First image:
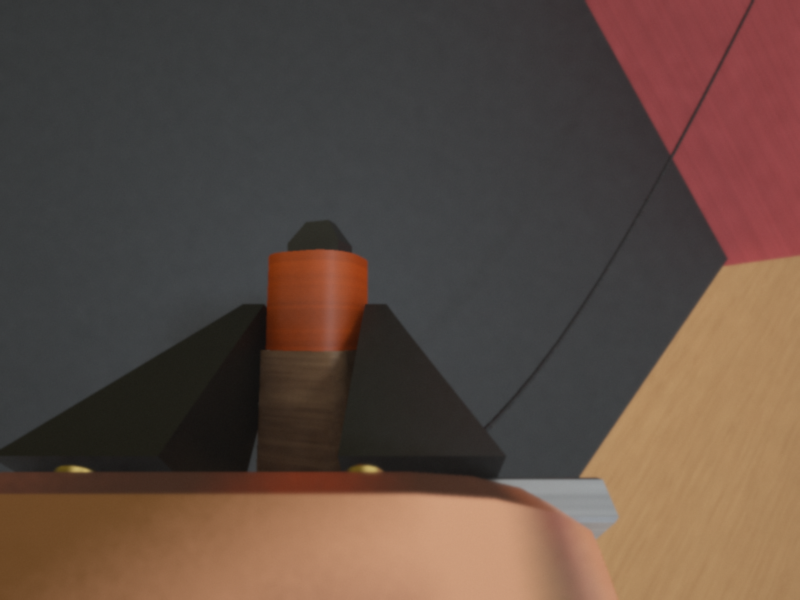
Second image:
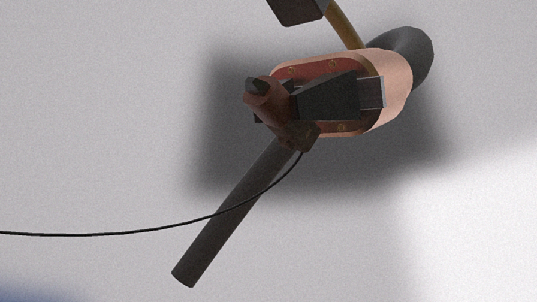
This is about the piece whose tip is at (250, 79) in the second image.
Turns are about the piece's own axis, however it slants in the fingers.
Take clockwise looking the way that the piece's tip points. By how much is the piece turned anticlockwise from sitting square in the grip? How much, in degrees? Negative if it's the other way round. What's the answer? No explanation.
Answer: 17
